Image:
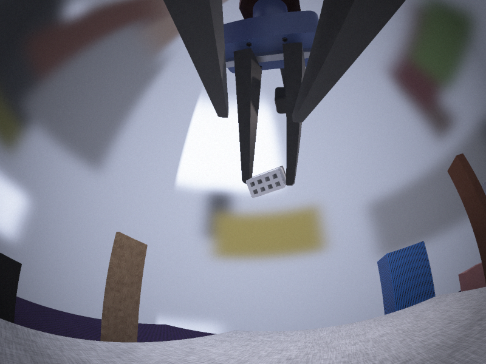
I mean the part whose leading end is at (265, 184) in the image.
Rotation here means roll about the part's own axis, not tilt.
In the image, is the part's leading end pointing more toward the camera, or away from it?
toward

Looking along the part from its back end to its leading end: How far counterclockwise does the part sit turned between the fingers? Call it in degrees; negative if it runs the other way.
-21

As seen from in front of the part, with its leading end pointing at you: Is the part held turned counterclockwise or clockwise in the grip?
counterclockwise
